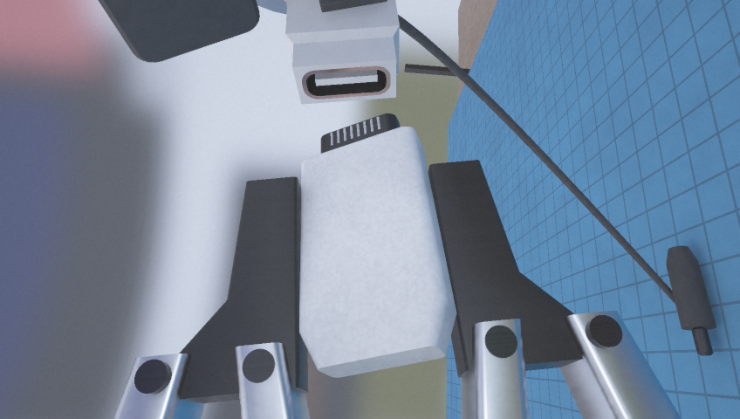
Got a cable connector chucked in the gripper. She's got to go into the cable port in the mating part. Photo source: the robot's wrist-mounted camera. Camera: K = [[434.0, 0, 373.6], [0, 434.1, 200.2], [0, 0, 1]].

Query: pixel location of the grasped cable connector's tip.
(359, 132)
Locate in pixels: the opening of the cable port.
(346, 83)
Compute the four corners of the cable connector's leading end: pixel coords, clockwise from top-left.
(316, 136), (393, 109), (402, 129), (329, 153)
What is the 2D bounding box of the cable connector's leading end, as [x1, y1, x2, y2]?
[316, 109, 402, 153]
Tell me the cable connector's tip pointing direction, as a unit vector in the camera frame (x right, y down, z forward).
[-0.09, -0.81, 0.58]
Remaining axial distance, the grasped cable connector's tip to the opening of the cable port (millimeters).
12.2 mm
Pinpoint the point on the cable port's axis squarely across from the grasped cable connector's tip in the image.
(348, 125)
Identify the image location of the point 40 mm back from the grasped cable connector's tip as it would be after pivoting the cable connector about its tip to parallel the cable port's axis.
(372, 323)
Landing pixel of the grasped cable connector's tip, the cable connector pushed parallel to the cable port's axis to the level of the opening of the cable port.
(357, 91)
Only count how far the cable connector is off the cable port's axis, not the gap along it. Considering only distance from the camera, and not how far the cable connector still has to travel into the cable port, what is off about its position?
It is too far from the camera
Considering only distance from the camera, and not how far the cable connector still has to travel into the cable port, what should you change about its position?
Move it closer to the camera
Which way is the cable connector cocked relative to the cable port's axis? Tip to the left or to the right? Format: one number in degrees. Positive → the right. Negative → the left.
-1
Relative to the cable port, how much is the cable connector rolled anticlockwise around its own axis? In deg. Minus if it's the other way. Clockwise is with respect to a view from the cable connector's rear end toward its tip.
19
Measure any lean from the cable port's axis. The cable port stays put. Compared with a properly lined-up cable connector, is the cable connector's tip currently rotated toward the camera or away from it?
The tip is rotated 4° away from the camera.
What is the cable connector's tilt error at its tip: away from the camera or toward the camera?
The tip is off by 4° away from the camera.
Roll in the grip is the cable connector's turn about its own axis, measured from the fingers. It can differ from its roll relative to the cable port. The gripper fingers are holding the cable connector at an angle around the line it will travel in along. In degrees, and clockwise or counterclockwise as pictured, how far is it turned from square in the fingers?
19 degrees, counterclockwise
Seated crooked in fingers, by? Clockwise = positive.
-19°
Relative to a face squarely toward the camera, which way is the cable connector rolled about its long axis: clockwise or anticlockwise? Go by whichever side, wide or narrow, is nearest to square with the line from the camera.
anticlockwise
